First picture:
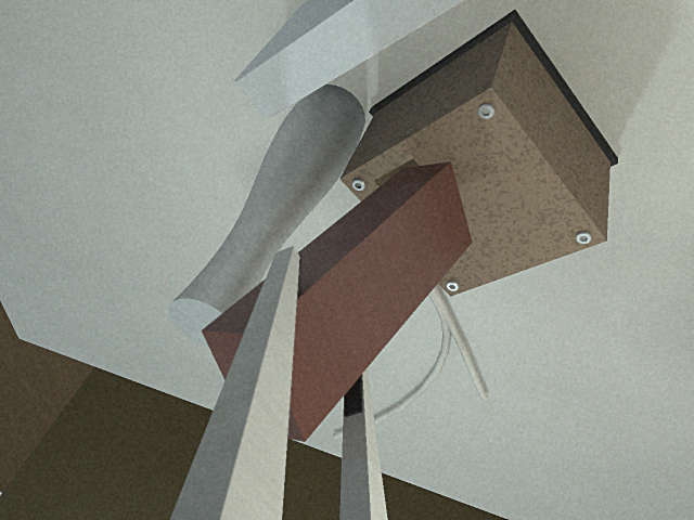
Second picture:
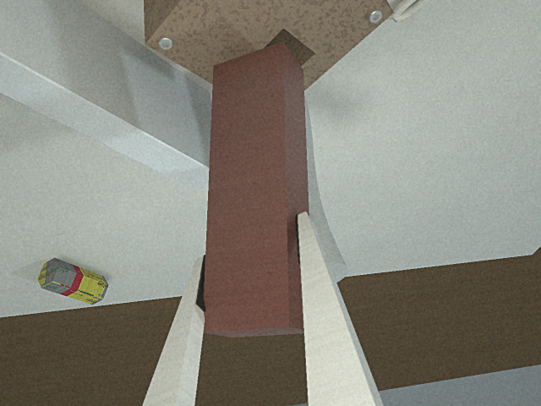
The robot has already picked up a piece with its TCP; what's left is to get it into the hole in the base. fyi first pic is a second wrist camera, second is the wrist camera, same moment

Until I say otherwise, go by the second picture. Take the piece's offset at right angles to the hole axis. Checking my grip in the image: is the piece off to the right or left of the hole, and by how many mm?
Left, 6.1 mm
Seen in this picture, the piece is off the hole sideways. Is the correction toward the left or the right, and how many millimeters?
Toward the right, 6.1 mm
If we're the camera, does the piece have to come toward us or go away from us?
away from us
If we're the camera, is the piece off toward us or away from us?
toward us
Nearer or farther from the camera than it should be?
nearer
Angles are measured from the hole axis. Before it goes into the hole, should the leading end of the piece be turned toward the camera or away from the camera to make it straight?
away
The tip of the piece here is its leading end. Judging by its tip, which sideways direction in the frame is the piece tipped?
Right
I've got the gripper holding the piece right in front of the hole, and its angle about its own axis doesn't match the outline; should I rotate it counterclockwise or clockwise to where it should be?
Rotate it 18° counterclockwise.
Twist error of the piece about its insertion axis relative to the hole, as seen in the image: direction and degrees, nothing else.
clockwise 18°
